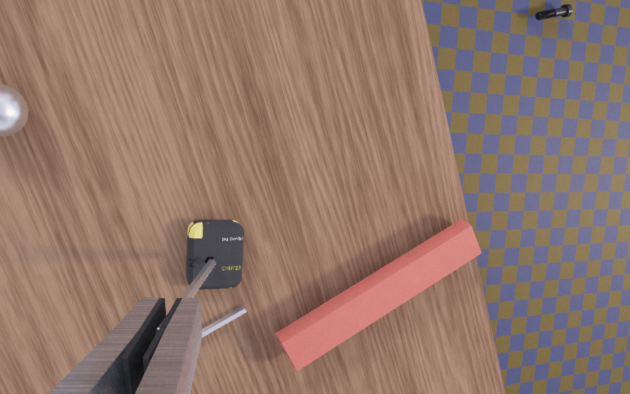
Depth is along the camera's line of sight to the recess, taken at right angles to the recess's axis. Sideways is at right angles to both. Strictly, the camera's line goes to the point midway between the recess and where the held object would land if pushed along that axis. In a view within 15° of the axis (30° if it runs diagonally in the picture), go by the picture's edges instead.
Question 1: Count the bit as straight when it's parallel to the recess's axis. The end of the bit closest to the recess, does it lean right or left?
It leans right.
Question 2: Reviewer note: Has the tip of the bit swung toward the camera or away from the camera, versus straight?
The tip has swung 10° away from the camera.
